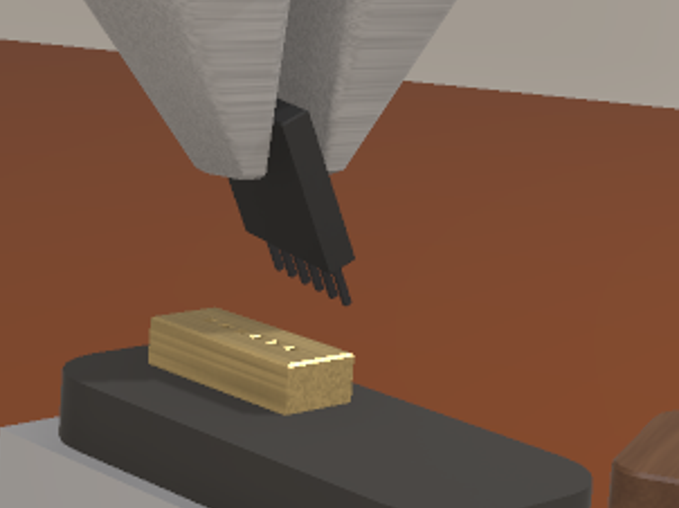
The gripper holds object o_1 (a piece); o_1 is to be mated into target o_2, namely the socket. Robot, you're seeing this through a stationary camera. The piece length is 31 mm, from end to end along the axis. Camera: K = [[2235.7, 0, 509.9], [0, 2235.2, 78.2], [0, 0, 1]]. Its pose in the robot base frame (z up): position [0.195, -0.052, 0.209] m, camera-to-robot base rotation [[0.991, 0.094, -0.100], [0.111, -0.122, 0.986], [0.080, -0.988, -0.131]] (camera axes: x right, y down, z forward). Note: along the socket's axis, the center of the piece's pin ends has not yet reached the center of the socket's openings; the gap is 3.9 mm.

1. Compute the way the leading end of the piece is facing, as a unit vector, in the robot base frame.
[0.27, 0.36, -0.89]
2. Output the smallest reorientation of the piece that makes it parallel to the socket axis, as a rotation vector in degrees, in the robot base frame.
[-21, 16, 0]
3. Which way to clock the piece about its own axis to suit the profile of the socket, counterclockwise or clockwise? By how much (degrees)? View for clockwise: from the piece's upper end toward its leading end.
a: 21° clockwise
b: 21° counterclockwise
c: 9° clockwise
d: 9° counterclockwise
d
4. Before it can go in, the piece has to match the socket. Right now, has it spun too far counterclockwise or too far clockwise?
clockwise
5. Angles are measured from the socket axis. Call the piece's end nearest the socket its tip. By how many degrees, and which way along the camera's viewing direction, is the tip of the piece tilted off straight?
19° away from the camera
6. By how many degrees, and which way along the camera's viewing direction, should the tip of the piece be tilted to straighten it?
19° toward the camera
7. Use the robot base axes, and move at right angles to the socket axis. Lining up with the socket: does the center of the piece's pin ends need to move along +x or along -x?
-x
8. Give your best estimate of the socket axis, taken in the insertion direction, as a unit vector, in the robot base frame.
[0.00, 0.00, -1.00]
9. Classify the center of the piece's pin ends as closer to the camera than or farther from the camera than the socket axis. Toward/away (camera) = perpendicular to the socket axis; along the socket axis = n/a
farther
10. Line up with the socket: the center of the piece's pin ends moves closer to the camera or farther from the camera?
closer
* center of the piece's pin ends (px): (313, 285)
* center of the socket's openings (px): (250, 334)
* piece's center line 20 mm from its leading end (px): (274, 168)
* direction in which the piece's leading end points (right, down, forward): [0.23, 0.87, 0.44]
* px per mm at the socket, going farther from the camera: 1.8
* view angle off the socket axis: 76°
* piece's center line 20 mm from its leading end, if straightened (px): (322, 149)
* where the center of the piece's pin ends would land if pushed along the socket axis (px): (311, 312)
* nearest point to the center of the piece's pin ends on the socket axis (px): (252, 306)
